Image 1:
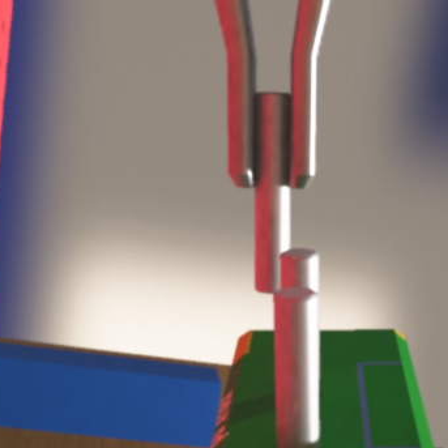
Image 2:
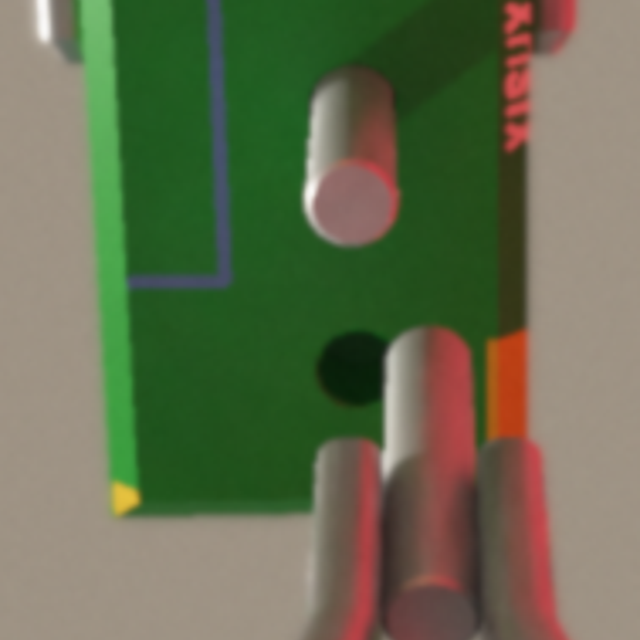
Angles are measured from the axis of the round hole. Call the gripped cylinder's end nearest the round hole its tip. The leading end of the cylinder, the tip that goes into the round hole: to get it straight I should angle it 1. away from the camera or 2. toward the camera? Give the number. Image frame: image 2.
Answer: 1
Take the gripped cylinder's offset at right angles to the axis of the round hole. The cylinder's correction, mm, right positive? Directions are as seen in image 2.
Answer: -4.6 mm
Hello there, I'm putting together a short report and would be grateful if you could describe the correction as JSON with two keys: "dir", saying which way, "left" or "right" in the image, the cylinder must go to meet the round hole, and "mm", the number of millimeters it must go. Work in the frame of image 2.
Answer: {"dir": "left", "mm": 4.6}
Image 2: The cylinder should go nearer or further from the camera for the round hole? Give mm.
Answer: Further, 4.9 mm.
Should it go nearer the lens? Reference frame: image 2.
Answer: No
